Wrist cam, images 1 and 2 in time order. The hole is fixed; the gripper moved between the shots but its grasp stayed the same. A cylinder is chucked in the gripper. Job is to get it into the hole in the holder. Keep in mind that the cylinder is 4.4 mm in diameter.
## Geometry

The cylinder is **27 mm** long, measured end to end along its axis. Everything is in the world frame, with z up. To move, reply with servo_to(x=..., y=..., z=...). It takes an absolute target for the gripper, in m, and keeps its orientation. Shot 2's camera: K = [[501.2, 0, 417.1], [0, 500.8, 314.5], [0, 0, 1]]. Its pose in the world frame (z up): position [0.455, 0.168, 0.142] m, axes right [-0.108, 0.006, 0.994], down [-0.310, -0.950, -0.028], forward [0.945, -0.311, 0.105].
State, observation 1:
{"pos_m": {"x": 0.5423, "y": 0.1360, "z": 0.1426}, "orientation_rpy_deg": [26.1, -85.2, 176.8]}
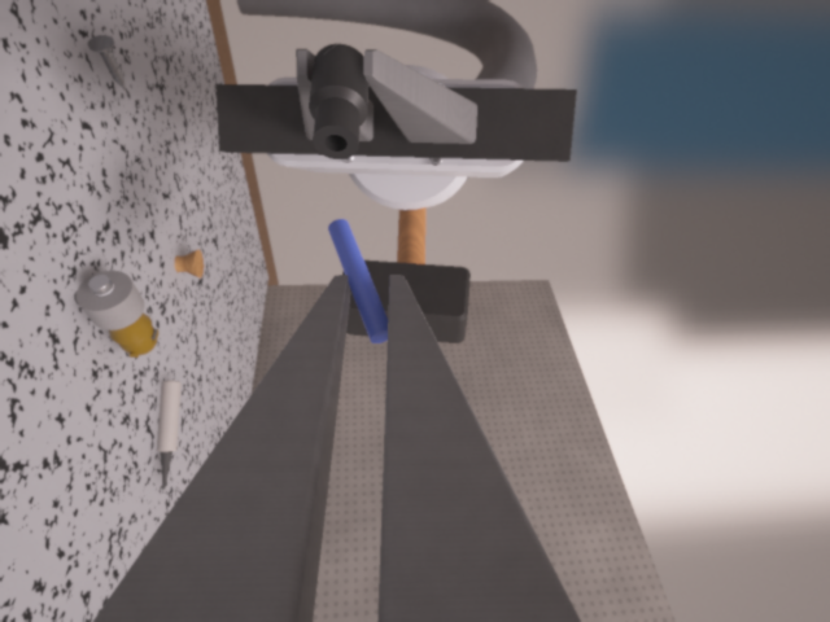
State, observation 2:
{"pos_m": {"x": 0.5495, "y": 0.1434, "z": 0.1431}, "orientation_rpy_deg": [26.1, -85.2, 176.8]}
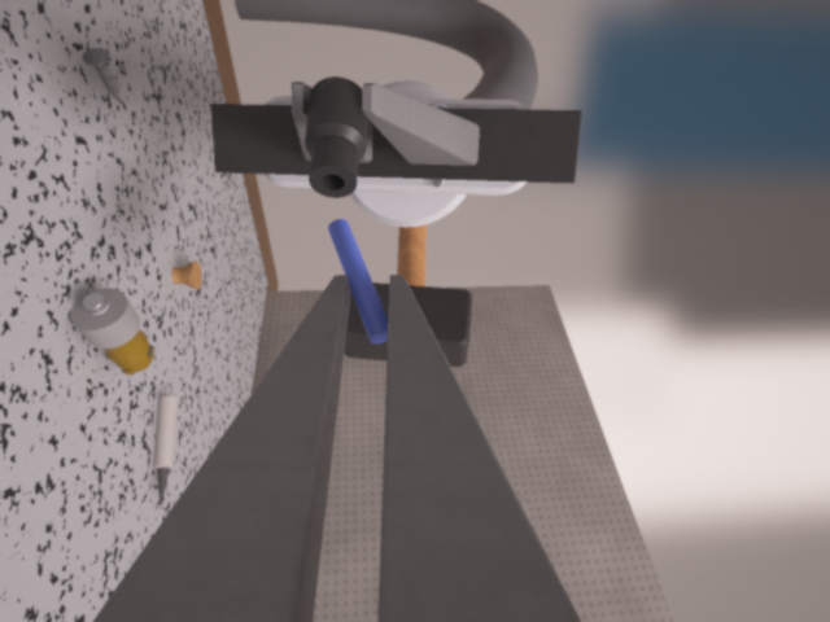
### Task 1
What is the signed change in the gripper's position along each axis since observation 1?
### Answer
{"x": 0.0072, "y": 0.0074, "z": 0.0005}
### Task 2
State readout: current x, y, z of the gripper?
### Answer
{"x": 0.5495, "y": 0.1434, "z": 0.1431}
